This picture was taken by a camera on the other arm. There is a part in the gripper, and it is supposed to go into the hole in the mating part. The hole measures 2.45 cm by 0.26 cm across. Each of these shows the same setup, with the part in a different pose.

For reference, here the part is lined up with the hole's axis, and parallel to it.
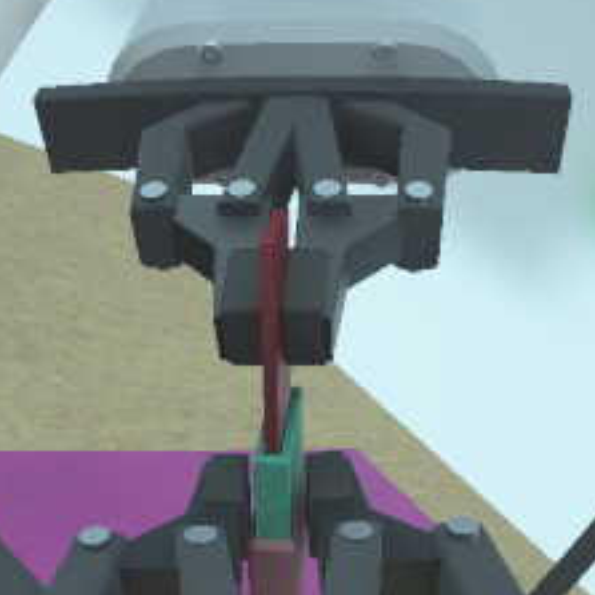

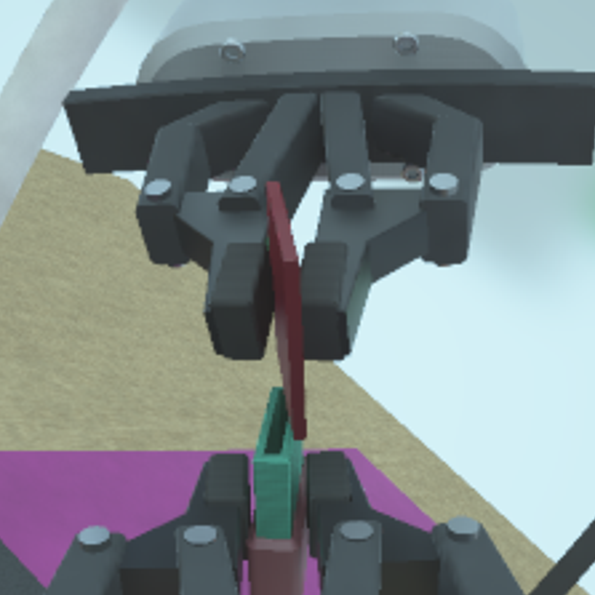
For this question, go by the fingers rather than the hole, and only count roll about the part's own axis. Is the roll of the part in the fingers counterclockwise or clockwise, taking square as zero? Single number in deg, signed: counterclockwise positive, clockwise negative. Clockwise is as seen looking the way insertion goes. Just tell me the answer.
16

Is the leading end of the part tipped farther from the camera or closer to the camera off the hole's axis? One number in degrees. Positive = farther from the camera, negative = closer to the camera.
16
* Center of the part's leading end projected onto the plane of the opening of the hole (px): (290, 410)
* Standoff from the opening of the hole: 0.0035 m

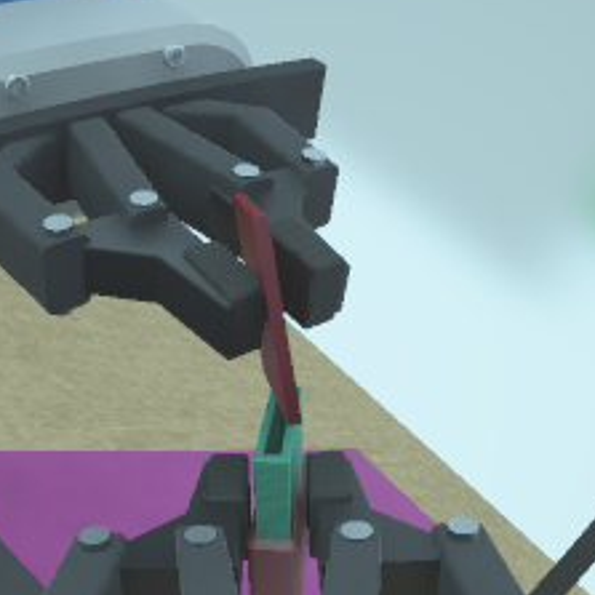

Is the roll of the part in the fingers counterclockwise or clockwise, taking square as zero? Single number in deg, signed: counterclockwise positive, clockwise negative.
-26

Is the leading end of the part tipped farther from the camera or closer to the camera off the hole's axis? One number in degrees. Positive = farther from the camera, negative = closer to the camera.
-1
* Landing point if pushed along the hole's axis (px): (281, 413)
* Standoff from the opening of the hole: 0.0030 m

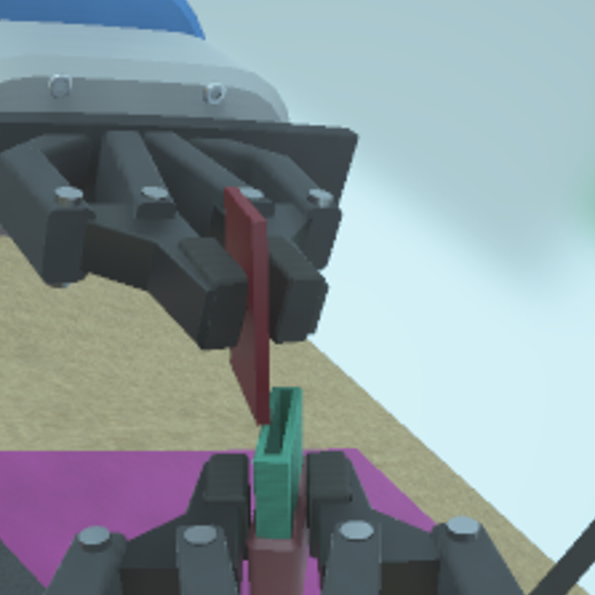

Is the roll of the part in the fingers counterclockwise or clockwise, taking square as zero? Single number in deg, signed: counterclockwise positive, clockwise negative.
-18

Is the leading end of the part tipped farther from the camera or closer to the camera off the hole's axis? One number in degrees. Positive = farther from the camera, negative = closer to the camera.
3
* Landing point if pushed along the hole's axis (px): (249, 408)
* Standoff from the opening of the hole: 0.0028 m

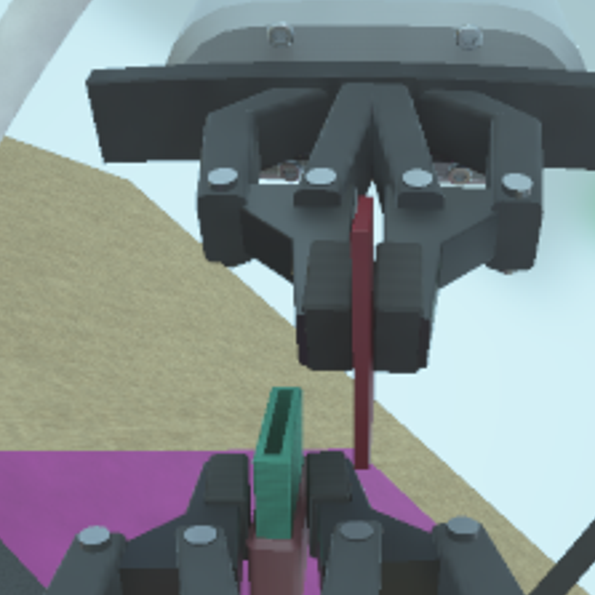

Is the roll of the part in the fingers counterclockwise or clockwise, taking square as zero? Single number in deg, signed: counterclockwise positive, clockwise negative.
0

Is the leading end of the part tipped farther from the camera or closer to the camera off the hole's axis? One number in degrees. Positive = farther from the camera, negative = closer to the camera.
0
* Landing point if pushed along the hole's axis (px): (364, 456)
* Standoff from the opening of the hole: 0.0044 m

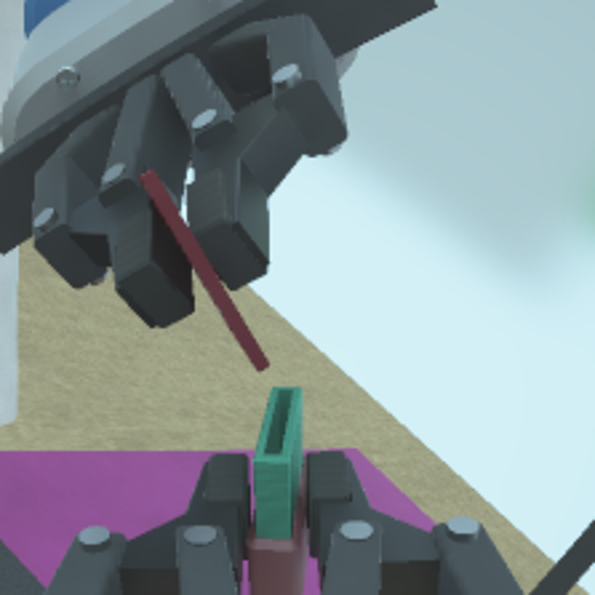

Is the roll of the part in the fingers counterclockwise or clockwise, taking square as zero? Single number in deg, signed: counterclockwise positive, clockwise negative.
18

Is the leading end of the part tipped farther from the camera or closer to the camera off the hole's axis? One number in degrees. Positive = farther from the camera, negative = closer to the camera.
-4
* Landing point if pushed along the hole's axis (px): (254, 422)
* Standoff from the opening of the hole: 0.0120 m

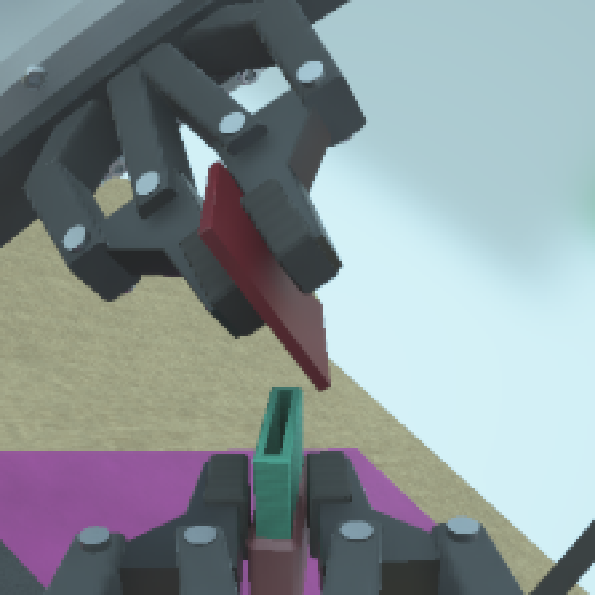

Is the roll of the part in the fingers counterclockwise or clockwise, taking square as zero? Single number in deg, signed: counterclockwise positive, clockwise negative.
-12

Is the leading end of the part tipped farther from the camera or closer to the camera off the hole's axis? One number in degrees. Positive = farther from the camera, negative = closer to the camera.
15
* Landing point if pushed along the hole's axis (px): (321, 404)
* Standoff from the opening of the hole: 0.0105 m

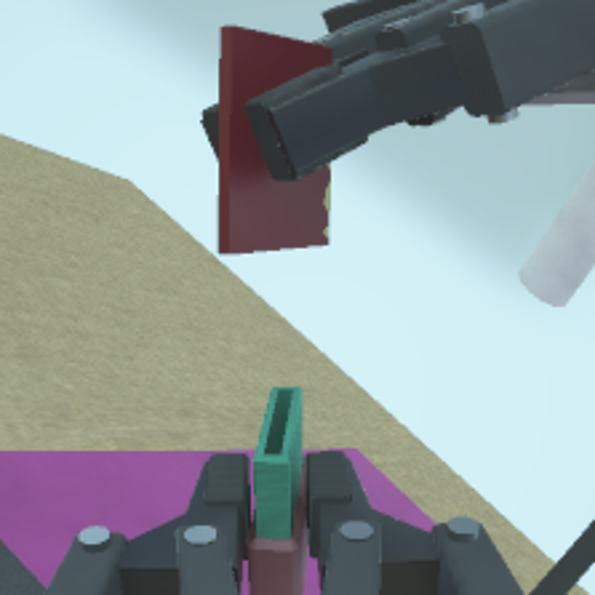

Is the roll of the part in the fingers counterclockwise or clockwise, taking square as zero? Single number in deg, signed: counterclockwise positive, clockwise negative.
21

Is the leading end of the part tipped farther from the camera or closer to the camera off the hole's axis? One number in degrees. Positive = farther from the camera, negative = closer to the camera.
-9
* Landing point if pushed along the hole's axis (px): (281, 419)
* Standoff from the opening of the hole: 0.0280 m
